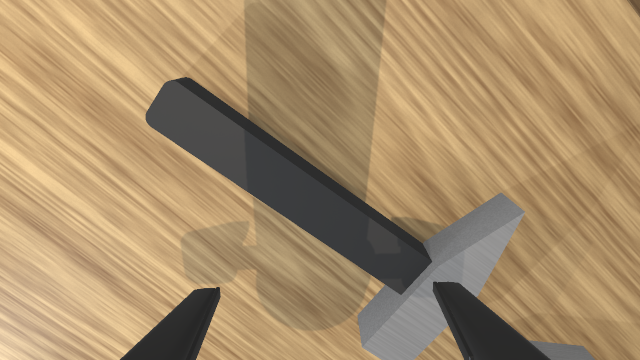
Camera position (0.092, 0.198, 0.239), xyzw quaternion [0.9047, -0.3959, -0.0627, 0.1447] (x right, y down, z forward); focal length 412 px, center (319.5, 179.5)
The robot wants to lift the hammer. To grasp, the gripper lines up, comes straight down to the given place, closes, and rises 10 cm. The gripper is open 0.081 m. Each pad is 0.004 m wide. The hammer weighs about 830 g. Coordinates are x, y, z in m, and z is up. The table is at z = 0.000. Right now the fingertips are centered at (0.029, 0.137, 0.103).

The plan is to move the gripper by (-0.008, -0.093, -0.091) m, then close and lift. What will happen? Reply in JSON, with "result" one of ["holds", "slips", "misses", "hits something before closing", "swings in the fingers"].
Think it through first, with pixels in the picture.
Open fingertips: (358, 304) and (484, 300)
Their height above the table: 0.012 m
Way in: clear.
The fingers overlap it by 0.019 m from their tips.
Width at the pads: 0.040 m
Once gripped, the pads press on it about 30° from head-on.
Weight: about 830 g
Center of mass: (417, 281), 0.018 m horizontally from the middle of where it's gripped
That's more twist than the pads can resist.
Answer: {"result": "swings in the fingers"}
